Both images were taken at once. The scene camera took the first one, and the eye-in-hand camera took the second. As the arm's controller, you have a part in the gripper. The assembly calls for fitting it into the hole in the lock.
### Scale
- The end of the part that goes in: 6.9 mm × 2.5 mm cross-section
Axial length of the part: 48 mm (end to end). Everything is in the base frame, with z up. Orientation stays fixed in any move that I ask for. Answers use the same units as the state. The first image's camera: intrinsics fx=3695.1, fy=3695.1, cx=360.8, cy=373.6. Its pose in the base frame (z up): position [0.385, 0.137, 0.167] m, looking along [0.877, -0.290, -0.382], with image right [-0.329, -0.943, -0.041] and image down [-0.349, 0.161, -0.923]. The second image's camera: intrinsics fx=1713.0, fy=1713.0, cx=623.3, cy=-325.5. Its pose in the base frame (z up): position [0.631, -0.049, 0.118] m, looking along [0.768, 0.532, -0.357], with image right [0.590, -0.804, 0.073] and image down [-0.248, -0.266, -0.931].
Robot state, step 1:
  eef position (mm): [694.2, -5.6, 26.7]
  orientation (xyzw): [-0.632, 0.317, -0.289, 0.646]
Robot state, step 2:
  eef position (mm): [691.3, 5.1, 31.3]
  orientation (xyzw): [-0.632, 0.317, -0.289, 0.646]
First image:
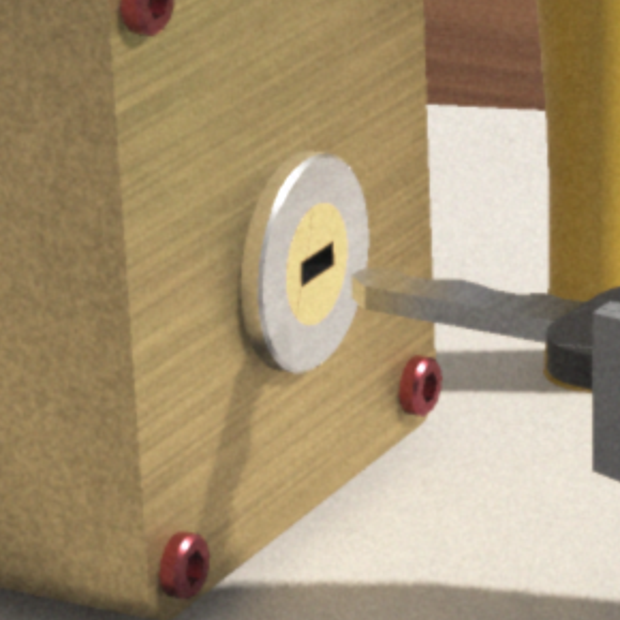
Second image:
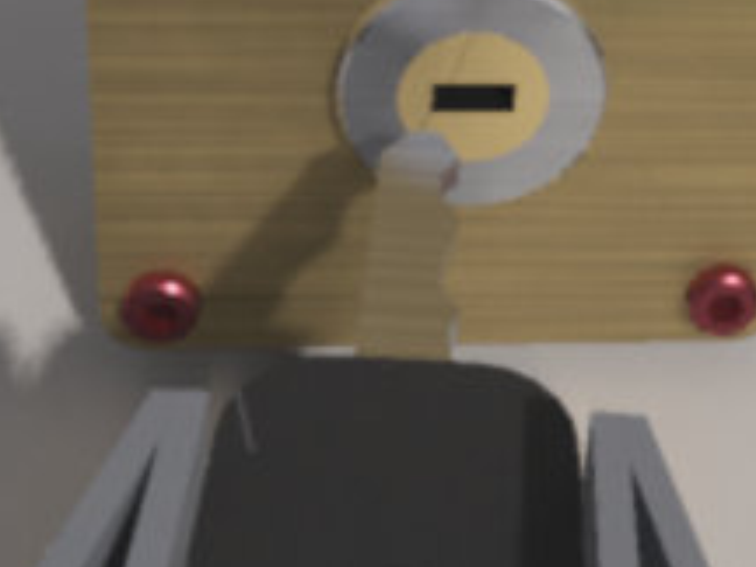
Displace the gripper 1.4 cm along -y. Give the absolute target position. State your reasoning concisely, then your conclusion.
Now at [691.3, 5.1, 31.3]
Move by [0.0, -14.0, 0.0]
x: 691.3 + 0.0 = 691.3
y: 5.1 - 14.0 = -8.9
z: 31.3 + 0.0 = 31.3
Final answer: [691.3, -8.9, 31.3]

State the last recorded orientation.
[-0.632, 0.317, -0.289, 0.646]

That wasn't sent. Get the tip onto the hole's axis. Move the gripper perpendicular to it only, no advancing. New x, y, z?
[694.0, 2.1, 31.0]
